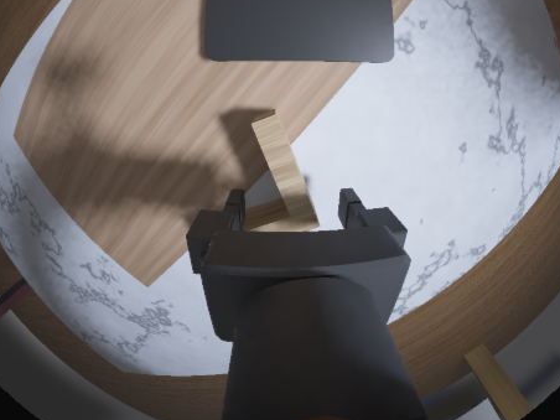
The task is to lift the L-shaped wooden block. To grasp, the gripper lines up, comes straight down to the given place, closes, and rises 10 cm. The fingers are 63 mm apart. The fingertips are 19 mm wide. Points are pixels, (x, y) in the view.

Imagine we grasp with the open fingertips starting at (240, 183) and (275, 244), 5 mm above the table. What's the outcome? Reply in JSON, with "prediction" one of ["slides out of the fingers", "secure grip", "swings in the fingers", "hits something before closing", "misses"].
{"prediction": "secure grip"}
